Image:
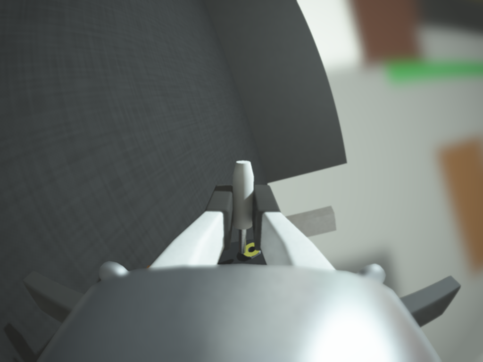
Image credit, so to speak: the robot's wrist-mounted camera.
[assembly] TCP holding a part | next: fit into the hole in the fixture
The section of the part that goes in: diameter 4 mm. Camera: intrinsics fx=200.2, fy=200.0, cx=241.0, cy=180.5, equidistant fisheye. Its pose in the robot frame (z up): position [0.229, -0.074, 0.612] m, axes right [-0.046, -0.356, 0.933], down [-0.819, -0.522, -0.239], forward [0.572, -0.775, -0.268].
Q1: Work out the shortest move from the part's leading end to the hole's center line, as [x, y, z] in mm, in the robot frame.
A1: [2.6, -1.3, 4.8]

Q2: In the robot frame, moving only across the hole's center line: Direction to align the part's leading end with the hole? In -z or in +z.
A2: +z

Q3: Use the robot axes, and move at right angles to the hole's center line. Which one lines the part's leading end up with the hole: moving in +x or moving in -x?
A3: +x

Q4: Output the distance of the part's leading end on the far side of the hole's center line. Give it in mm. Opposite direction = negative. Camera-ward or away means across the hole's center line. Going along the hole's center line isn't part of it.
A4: -0.5

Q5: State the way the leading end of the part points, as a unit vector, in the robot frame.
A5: [-0.63, -0.71, -0.31]

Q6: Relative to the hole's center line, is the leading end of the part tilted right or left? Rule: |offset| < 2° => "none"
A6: left

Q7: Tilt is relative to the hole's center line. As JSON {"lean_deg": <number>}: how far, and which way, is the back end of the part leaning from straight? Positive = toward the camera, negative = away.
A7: {"lean_deg": -5}

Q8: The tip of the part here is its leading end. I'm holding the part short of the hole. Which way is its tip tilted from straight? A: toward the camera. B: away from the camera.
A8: A

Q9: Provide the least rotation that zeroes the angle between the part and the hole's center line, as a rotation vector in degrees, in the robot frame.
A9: [-16, 8, 14]

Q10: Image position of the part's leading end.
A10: (242, 252)

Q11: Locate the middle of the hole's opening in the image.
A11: (251, 249)

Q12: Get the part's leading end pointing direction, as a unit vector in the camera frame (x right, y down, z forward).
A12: [-0.01, 0.96, 0.27]

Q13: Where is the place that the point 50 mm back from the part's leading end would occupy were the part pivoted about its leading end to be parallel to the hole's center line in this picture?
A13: (203, 177)
